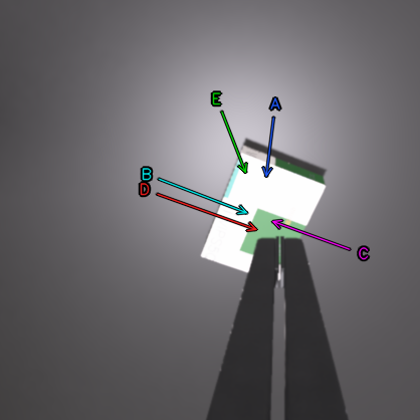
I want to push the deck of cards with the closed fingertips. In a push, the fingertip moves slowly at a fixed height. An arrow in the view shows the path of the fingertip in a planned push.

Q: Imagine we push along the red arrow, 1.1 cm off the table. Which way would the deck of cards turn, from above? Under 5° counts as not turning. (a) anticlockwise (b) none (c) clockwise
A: a
